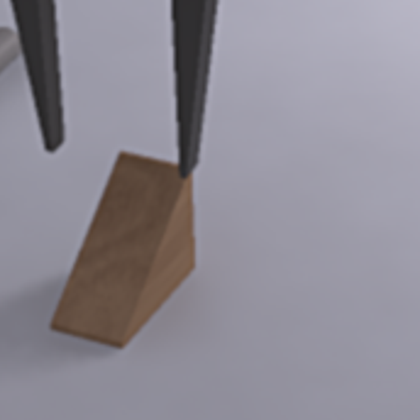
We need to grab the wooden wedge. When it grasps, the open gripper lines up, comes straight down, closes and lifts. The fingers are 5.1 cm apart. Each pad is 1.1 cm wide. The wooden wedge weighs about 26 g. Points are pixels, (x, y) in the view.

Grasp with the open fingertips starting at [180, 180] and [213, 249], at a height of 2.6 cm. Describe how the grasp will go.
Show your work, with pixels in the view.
Way in: clear.
The fingers overlap it by 1.9 cm from their tips.
They meet a corner or a slope.
That's too steep for friction to hold.
Answer: It slips out as the fingers close.
